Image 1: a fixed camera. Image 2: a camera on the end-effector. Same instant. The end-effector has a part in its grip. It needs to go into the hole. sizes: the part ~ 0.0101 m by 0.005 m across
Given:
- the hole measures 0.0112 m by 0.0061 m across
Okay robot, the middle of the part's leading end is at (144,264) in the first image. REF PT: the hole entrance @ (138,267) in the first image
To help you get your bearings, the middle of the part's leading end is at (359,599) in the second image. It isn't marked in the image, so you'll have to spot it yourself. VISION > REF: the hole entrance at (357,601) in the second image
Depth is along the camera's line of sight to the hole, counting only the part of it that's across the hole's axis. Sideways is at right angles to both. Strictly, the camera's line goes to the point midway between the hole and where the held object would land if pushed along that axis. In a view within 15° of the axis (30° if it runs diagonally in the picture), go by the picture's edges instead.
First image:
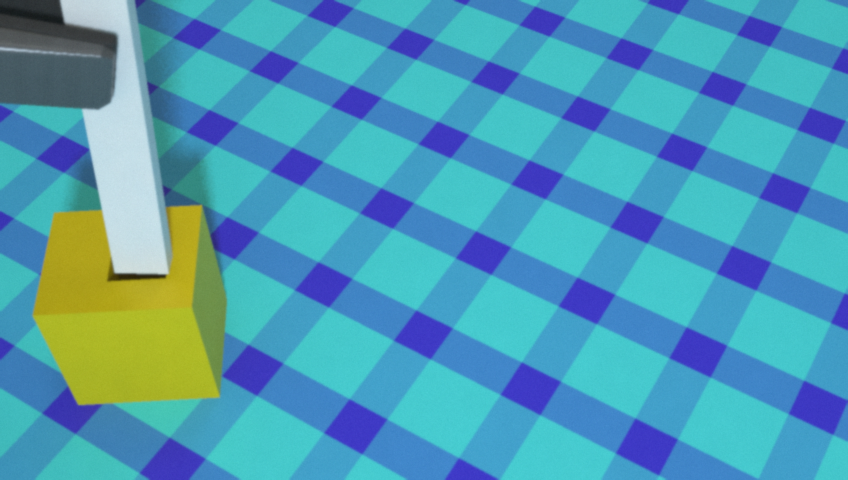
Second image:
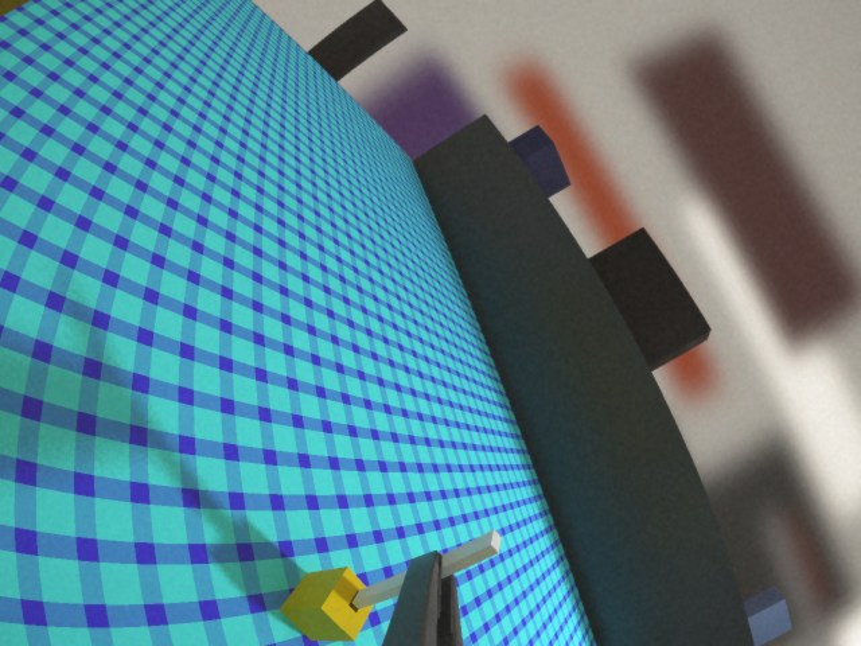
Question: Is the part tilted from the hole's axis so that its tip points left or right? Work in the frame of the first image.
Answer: left

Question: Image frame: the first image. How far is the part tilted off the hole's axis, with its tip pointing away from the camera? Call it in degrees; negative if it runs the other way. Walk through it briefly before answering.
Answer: Tip at (144,264)
50 mm back along its center line: (104,37)
If it were straight, that would be at (74,67)
The difference has a component of 24.7 px farther from the camera
At about 4.1 px/mm, that's 24.7 / 4.1 = 6.0 mm
Its tail end leans asin(6.0 / 50) = 7° that way, so its tip points closer to the camera
So: -7

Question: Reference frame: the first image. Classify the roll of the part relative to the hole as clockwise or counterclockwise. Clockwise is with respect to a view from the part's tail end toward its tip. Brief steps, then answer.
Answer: Across its tip, its midline runs from (117,263) to (170,264)
Matched to the hole, that would run from (117,264) to (170,264)
So it's rolled about 2° clockwise
So: clockwise

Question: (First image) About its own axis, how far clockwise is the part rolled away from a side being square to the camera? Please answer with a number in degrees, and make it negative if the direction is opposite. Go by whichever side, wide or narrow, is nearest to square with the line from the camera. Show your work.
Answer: Across its tip, its midline runs from (117,263) to (170,264)
Square to the camera, that would run from (116,268) to (170,259)
So it's rolled about 16° clockwise
So: +16
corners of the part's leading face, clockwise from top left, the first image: (119,254), (172,256), (168,273), (114,272)
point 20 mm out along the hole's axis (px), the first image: (113,198)
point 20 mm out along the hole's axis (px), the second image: (387,597)
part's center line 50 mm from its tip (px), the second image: (435,569)
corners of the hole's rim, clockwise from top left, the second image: (357,589), (365,597), (356,613), (348,605)
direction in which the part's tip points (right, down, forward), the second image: [-0.75, 0.61, 0.25]
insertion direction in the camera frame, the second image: [-0.82, 0.47, 0.31]
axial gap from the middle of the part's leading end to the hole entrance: 0.9 mm
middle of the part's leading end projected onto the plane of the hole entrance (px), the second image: (358,599)
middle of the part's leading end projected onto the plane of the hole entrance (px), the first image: (144,267)

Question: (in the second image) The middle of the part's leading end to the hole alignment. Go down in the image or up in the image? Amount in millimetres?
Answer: down, 0.8 mm

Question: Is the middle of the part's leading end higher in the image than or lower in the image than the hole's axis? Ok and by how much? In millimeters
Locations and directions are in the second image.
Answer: higher, 0.8 mm
